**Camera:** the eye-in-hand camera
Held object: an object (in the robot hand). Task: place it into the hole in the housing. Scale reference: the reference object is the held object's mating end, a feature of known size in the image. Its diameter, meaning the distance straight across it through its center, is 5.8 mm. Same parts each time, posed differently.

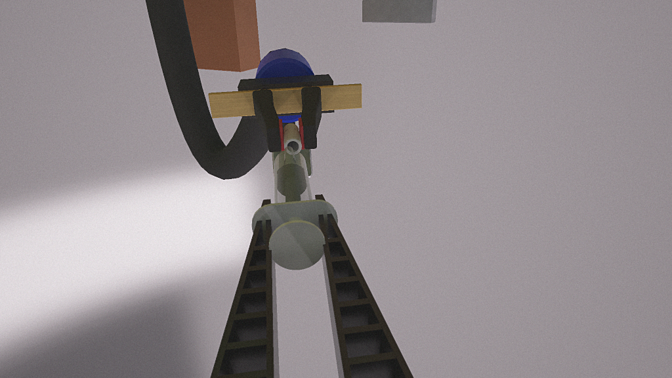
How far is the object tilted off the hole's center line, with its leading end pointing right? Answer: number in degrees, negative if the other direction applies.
0
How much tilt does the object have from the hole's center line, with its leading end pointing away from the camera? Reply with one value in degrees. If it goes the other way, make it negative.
0
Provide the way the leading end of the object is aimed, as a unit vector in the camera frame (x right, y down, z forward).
[-0.14, -0.42, 0.90]

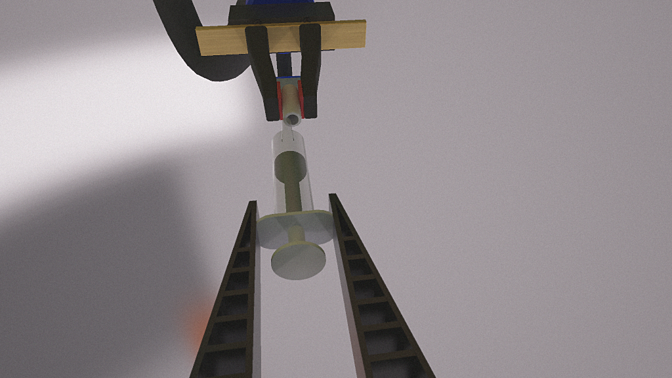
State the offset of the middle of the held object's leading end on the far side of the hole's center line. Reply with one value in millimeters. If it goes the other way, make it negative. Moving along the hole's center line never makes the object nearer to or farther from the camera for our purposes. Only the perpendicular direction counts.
-1
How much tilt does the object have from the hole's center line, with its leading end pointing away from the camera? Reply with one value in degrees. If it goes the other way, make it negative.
3
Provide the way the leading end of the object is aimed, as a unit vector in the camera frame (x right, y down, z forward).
[-0.14, -0.63, 0.76]
